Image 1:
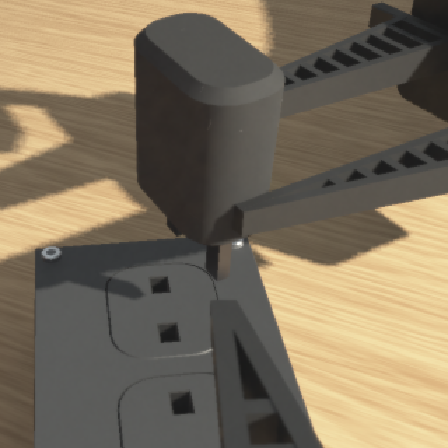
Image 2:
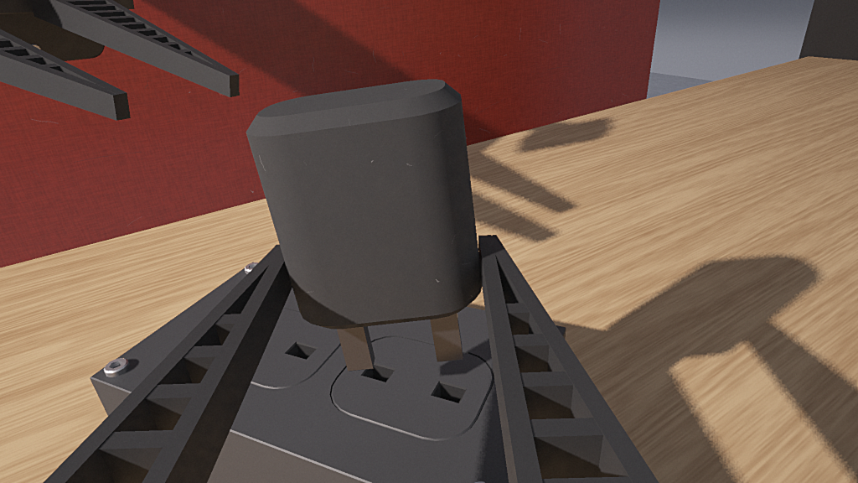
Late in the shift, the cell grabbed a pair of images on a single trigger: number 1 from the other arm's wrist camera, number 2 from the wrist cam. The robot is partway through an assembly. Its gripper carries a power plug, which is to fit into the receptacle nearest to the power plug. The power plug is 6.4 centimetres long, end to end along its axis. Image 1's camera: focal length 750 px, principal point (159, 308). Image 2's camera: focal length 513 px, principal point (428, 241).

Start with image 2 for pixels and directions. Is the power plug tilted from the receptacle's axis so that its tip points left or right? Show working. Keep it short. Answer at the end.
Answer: Tip at (405, 361)
50 mm back along its center line: (366, 167)
If it were straight, that would be at (386, 168)
The difference has a component of 20.0 px left
At about 4.97 px/mm, that's 20.0 / 4.97 = 4.0 mm
Its top leans asin(4.0 / 50) = 5° that way, so its tip points right
Answer: Right
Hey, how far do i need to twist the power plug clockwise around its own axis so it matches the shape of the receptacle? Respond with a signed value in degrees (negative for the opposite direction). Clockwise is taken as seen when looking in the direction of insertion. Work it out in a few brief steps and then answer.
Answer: Across its tip, its midline runs from (349, 367) to (463, 355)
Matched to the receptacle, that would run from (357, 352) to (459, 371)
So it's rolled about 23° counterclockwise
Answer: 23
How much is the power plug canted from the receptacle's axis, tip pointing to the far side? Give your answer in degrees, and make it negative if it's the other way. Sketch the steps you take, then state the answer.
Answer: If it were straight, the power plug would be seen about 49° from end-on
It's seen about 52° from end-on
Its top leans 52 - 49 = 3° to the far side, so its tip points to the near side
Answer: -3
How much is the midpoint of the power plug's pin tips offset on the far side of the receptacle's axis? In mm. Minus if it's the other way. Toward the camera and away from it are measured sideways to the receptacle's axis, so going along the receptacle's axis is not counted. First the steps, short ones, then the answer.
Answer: Image 2: tip at (405, 361), receptacle at (412, 381)
Image 1: tip at (196, 251), receptacle at (163, 307)
Let g be the gap along the axis, d the offset away from image 2's camera, and s the offset to the right in image 2
s ≈ -1.3 mm
In image 2 it looks 4.9 mm out along the axis: 0.73 g + 0.68 d = 4.9
In image 1 it looks 16.5 mm out along the axis: 0.75 g - 0.4 d + 0.53 s = 16.5
Solving: g = 17.0 mm, d = -11.1 mm
Answer: -11.1
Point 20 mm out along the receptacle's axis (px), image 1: (163, 255)
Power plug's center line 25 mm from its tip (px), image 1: (200, 183)
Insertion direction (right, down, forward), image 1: [0.01, 0.75, 0.66]
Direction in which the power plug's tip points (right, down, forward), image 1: [0.00, 0.68, 0.73]
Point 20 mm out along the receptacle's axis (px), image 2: (407, 324)
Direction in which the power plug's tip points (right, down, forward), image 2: [0.14, 0.89, 0.43]
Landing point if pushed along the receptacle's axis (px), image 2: (410, 411)
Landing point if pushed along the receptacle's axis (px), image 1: (194, 295)
